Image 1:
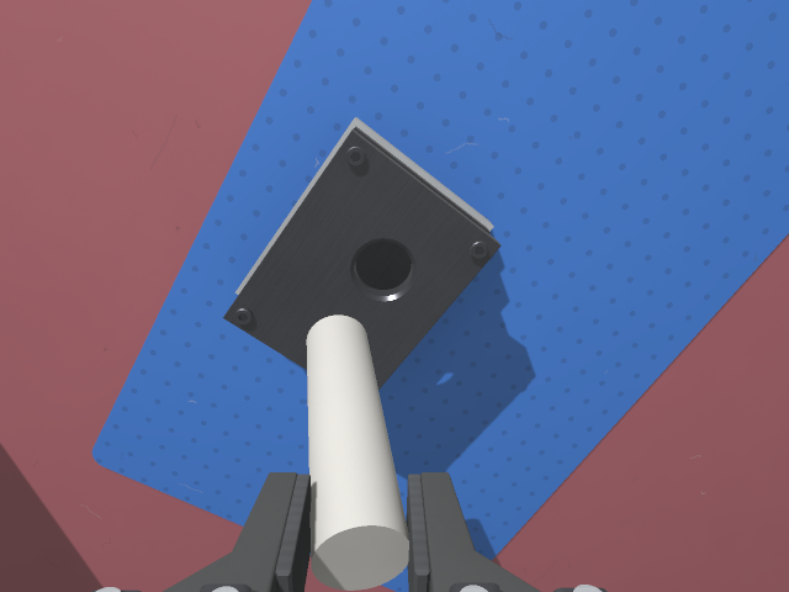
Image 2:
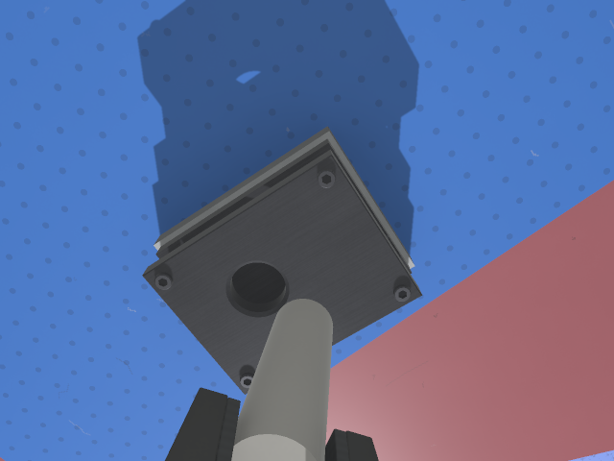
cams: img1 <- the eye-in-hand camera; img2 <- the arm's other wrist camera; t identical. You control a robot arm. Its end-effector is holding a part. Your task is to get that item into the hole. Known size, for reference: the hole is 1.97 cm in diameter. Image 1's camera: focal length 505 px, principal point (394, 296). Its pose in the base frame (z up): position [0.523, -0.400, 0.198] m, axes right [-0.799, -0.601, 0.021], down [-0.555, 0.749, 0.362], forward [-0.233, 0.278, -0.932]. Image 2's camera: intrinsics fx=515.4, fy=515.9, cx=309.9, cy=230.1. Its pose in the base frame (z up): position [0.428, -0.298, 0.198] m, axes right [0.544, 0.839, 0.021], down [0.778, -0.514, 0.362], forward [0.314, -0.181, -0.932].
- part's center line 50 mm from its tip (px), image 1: (353, 481)
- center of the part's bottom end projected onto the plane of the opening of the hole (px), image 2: (302, 276)
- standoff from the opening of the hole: 32.7 mm
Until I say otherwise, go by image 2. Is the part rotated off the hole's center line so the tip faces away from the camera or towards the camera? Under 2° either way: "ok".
away
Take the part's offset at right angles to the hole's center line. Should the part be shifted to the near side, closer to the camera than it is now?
No
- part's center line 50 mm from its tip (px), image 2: (282, 424)
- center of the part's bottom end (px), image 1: (337, 341)
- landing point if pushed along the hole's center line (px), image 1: (345, 298)
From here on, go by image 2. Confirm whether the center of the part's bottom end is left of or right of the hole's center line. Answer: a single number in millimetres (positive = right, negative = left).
15.4
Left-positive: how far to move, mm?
15.4 mm
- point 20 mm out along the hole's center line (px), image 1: (383, 291)
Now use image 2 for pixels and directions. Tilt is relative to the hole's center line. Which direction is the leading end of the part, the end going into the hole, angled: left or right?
right
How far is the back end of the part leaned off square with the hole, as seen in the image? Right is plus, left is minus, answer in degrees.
-6°
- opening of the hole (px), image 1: (383, 270)
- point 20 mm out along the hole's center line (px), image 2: (252, 319)
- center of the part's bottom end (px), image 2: (303, 326)
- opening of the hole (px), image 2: (257, 289)
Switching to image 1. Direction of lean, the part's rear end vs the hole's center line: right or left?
right
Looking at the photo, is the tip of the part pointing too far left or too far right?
It's pointing too far left.
